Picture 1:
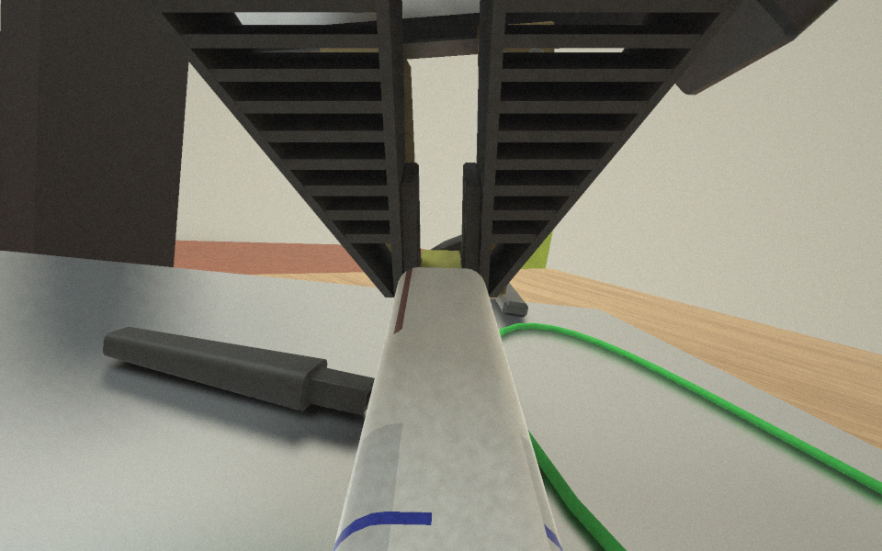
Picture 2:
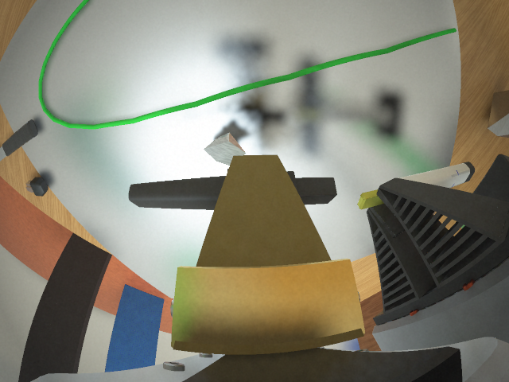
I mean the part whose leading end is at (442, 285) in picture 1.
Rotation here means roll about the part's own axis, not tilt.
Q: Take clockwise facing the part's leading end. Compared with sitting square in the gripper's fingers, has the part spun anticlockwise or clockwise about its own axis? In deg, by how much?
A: 18° anticlockwise
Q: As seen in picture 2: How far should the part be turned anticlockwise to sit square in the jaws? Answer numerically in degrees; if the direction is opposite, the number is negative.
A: 18
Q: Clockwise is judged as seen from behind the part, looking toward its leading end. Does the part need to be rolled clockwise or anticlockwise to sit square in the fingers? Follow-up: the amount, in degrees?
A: 18° anticlockwise
